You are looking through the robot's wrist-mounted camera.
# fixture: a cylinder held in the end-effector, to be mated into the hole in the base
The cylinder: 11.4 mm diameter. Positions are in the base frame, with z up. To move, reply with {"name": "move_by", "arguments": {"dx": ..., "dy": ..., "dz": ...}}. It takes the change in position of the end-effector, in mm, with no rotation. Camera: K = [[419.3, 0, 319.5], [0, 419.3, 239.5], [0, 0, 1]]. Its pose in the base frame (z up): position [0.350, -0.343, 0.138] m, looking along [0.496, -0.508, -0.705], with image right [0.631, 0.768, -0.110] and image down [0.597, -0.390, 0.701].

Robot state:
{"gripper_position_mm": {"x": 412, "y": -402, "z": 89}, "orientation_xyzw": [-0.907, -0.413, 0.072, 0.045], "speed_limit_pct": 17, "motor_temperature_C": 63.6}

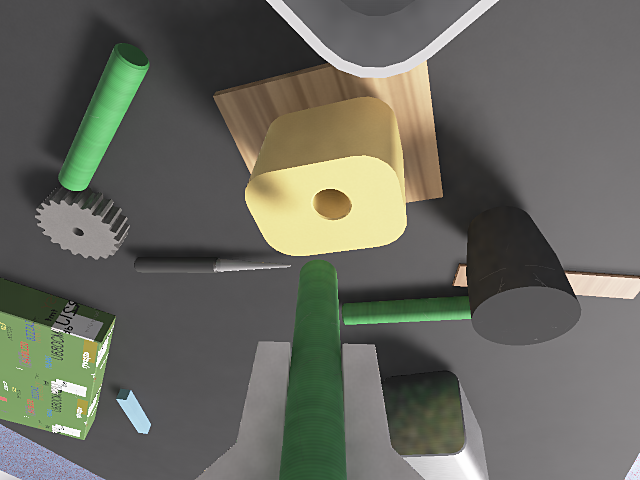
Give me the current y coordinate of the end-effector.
-402 mm

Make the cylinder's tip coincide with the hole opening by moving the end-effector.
{"name": "move_by", "arguments": {"dx": -9, "dy": 11, "dz": -16}}

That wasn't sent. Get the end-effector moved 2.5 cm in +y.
{"name": "move_by", "arguments": {"dx": 0, "dy": 25, "dz": 0}}
